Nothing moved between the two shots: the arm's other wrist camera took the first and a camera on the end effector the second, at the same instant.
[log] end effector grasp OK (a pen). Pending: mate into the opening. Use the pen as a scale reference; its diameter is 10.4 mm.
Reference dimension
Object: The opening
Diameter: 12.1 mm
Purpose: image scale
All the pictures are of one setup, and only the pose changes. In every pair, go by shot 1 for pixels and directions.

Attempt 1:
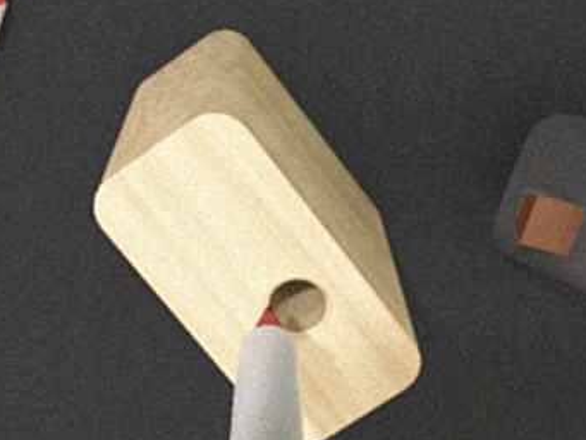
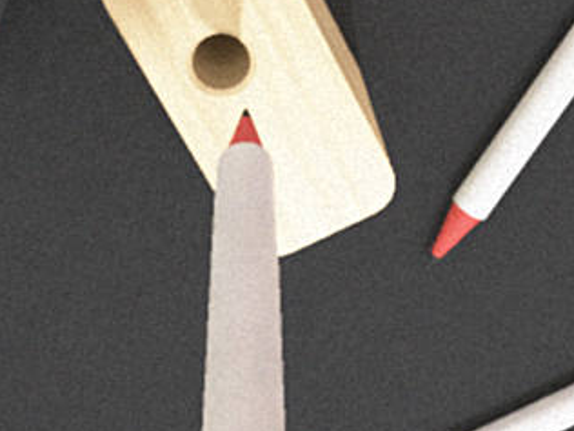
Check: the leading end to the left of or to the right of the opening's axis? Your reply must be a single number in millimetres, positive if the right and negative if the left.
-5.6
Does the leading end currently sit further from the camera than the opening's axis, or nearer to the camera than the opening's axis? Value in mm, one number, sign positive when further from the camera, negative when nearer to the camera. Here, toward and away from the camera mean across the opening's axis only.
-6.0
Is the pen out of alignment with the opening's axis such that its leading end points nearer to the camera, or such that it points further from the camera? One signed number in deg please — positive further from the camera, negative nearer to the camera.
8
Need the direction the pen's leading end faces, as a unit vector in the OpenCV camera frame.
[0.01, -0.14, 0.99]

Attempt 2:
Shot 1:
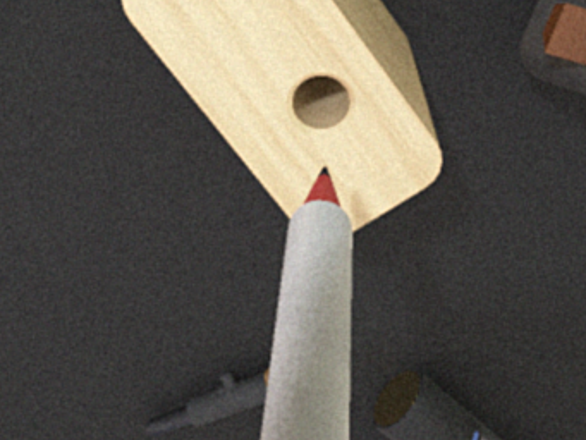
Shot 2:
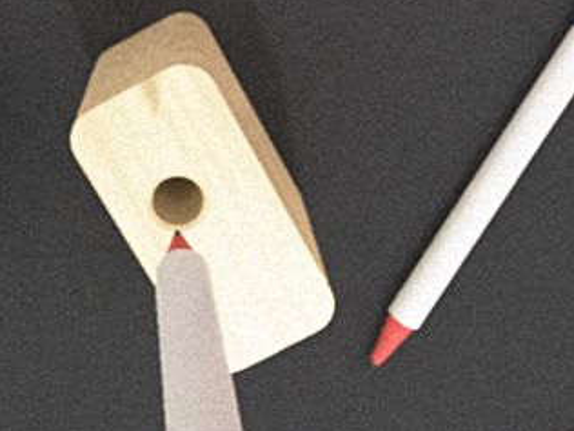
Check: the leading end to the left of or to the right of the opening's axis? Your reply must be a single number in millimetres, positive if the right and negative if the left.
0.2
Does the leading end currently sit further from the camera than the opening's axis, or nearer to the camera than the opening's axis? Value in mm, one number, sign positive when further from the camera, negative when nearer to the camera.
2.4
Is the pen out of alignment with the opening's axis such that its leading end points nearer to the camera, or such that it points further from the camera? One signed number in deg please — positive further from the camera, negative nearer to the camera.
0
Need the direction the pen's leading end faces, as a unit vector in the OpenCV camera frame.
[0.09, -0.37, 0.92]

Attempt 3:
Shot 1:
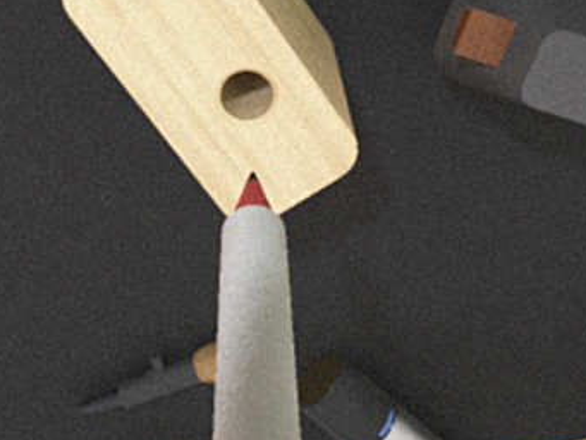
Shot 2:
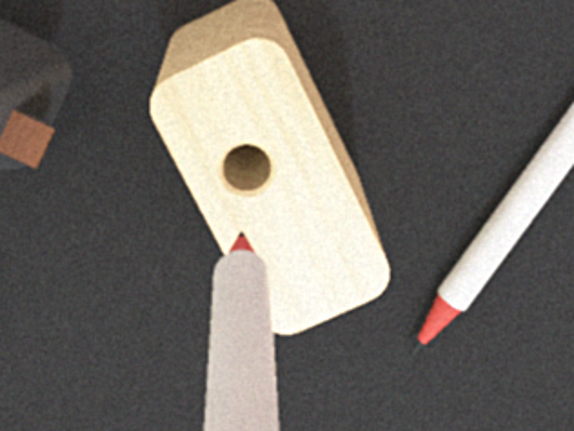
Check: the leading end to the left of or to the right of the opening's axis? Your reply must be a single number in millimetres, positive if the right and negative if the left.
1.1
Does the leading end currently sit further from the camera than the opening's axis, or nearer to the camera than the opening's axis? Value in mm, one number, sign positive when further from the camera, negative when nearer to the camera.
-1.2
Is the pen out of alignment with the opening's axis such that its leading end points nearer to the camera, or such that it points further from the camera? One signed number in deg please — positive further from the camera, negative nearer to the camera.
0
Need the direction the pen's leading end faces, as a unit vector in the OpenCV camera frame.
[-0.02, -0.36, 0.93]

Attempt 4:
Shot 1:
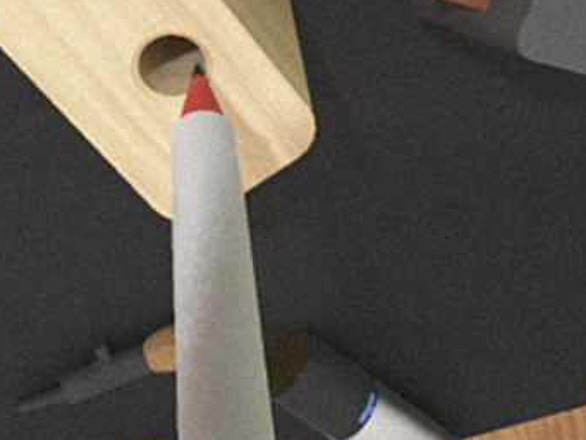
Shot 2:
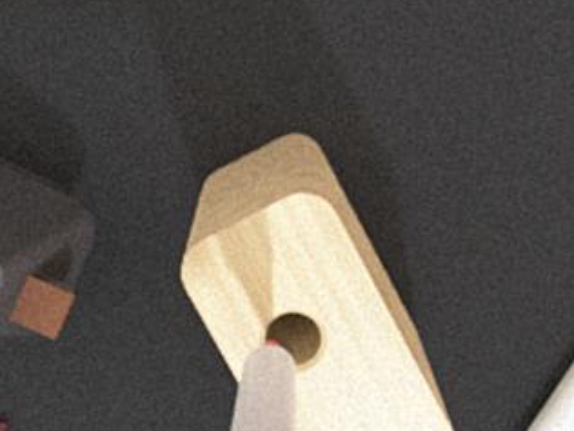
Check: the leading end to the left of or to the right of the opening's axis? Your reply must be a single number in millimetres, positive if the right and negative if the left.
4.4
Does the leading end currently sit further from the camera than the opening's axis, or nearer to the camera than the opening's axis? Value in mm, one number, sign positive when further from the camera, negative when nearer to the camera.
-0.8
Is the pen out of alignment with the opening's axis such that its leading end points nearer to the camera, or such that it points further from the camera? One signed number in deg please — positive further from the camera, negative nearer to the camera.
-5
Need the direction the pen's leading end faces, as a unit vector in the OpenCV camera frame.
[-0.09, -0.53, 0.84]

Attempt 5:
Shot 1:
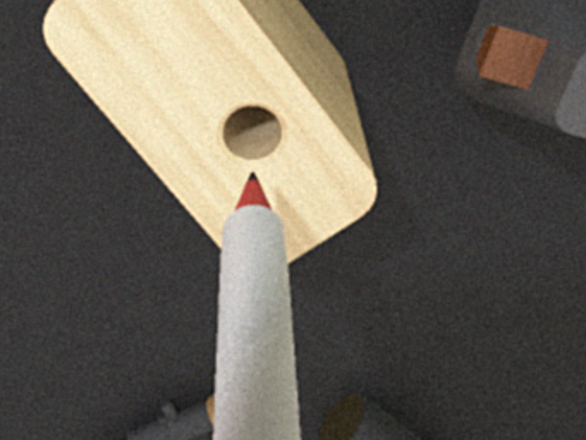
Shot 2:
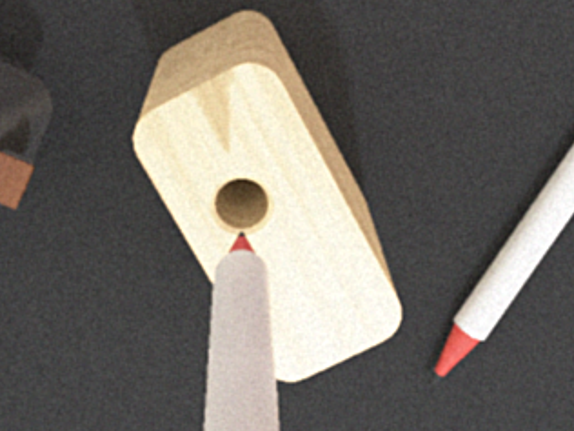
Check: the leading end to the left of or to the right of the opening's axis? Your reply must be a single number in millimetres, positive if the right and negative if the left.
0.0
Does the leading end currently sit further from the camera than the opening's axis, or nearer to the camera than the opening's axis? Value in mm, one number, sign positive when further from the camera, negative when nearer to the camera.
0.0
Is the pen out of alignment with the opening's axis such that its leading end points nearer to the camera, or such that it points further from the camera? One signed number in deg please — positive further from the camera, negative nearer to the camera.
0
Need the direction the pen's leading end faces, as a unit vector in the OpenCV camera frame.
[-0.02, -0.36, 0.93]
